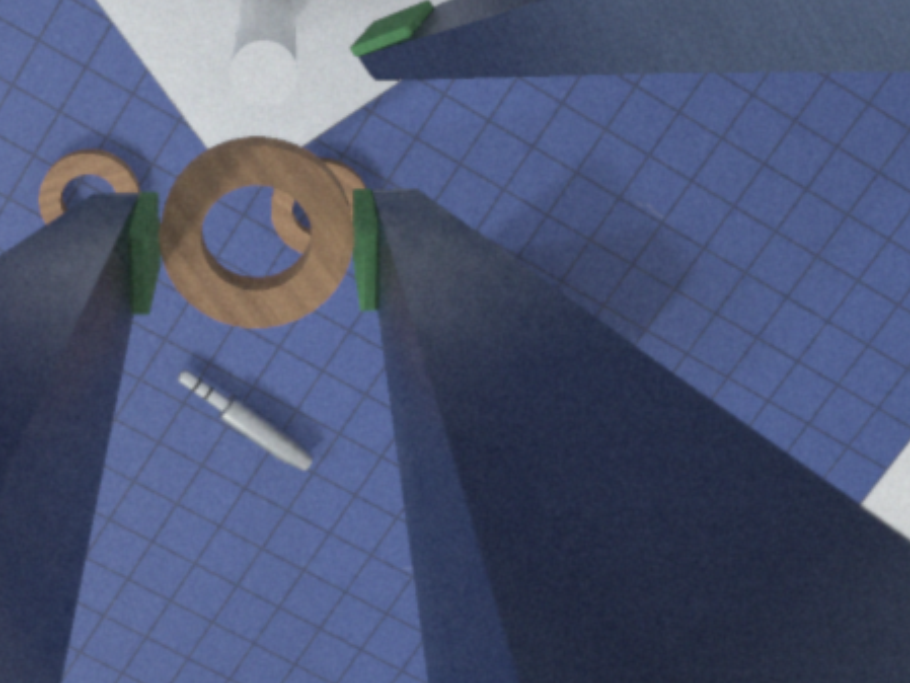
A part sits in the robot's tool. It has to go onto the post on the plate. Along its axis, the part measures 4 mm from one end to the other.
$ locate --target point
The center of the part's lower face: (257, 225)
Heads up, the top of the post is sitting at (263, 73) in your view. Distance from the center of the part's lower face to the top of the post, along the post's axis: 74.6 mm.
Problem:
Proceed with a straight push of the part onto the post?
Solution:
Yes. It's lined up and straight, so guide it straight on.
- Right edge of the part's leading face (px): (351, 224)
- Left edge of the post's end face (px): (229, 73)
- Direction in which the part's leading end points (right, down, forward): [-0.03, -0.23, 0.97]
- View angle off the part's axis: 21 degrees
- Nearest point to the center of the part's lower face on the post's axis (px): (256, 226)
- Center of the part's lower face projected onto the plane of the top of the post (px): (264, 72)
